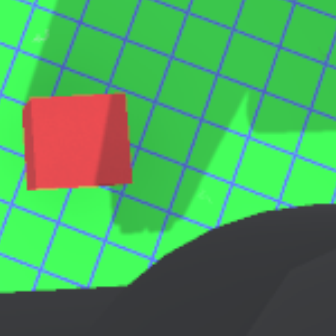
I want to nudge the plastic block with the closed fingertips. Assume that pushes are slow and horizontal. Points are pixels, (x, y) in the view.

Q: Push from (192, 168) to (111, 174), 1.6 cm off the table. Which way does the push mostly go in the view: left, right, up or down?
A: left

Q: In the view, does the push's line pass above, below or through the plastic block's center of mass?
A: Below it

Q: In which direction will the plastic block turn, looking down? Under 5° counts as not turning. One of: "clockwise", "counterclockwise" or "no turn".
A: clockwise
